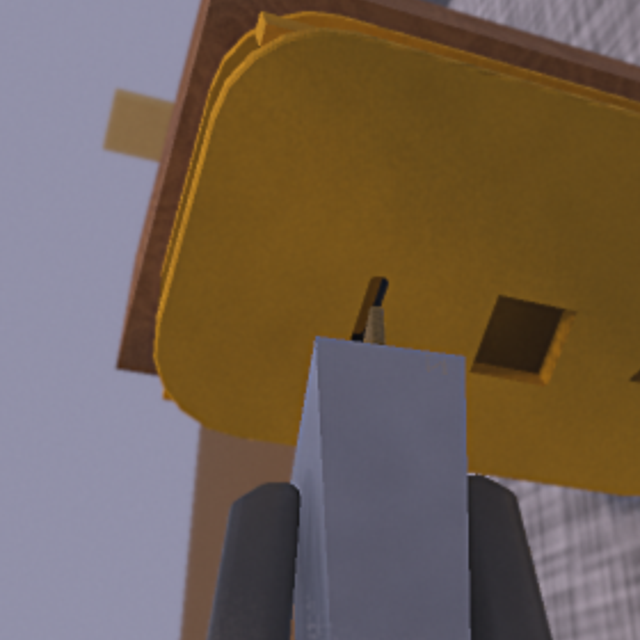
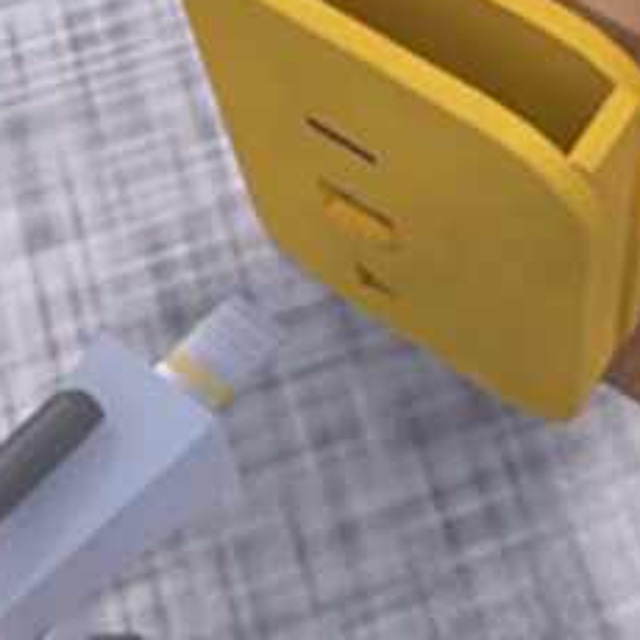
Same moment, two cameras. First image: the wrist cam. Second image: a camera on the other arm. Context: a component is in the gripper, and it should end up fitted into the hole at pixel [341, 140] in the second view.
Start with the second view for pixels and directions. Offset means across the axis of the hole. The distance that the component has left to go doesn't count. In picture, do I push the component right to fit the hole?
No
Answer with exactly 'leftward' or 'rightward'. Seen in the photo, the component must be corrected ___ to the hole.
leftward
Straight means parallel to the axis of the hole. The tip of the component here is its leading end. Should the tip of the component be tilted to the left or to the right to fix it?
The tip should be tilted to the left.
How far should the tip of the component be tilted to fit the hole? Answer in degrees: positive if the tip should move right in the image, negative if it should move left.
-8°
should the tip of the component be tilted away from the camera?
no
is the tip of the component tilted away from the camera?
yes
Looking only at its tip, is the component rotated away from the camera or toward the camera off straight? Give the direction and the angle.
Away from the camera, 6°
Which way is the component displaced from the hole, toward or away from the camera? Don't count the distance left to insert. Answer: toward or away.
toward
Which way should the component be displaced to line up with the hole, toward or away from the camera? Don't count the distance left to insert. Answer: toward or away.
away
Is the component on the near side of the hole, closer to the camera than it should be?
Yes
